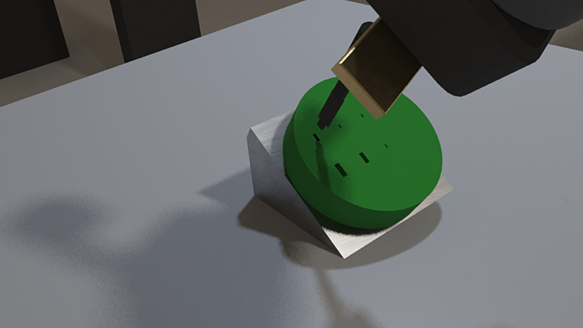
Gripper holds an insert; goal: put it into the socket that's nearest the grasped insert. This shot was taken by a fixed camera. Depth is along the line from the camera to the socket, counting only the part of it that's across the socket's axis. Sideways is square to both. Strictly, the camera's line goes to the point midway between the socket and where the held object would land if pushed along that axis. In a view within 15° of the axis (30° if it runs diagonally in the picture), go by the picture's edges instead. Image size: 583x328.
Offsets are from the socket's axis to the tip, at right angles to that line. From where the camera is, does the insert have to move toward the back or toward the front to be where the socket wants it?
front
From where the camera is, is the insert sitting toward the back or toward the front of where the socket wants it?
back
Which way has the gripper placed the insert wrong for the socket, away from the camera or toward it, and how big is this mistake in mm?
Away from the camera, 3.5 mm.
